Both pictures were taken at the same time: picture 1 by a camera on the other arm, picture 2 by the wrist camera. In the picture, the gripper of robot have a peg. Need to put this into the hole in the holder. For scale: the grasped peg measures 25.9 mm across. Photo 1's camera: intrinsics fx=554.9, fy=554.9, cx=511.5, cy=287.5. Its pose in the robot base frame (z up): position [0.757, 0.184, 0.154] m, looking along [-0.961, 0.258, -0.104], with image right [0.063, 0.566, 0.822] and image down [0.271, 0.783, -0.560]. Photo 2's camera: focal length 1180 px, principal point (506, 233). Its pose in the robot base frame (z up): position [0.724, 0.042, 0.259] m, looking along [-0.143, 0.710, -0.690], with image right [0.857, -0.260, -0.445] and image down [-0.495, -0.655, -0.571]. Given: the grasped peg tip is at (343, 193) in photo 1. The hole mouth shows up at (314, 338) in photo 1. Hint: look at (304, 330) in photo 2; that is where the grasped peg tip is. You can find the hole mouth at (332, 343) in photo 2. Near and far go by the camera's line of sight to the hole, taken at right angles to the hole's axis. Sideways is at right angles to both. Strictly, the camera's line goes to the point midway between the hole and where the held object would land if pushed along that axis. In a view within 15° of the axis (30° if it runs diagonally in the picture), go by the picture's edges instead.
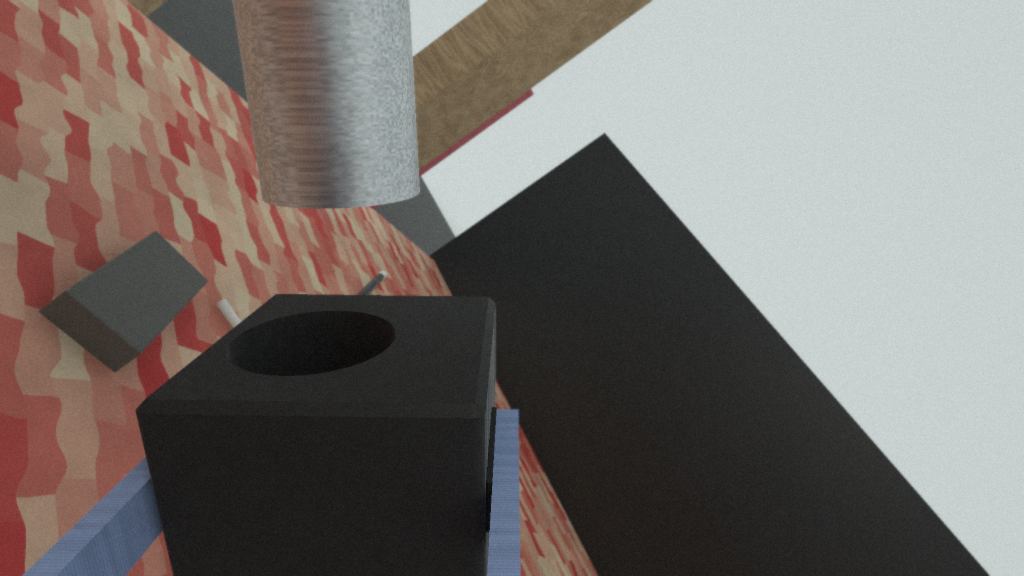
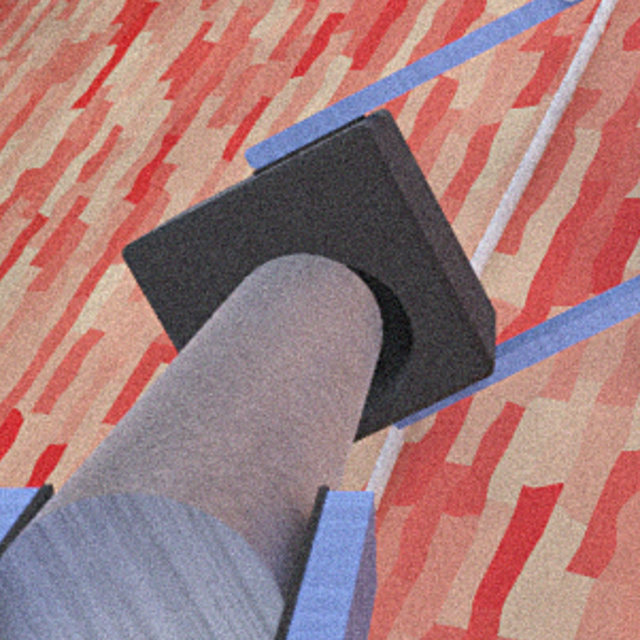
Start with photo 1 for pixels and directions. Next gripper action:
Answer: Move the peg 7 mm to the left and 8 mm away from the viewer. Then slide it straight in.
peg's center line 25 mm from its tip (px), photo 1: (327, 34)
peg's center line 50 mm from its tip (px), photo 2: (246, 435)
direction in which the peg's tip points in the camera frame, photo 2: [-0.02, -0.18, 0.98]
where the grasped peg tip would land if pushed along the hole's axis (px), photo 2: (330, 289)
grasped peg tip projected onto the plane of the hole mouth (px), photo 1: (356, 349)

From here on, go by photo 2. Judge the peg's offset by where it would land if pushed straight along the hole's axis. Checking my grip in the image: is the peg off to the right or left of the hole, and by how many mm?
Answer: Left, 6 mm

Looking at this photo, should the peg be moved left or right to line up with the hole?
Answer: It should be moved right.

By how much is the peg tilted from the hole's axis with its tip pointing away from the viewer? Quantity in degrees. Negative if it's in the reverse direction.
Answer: 1
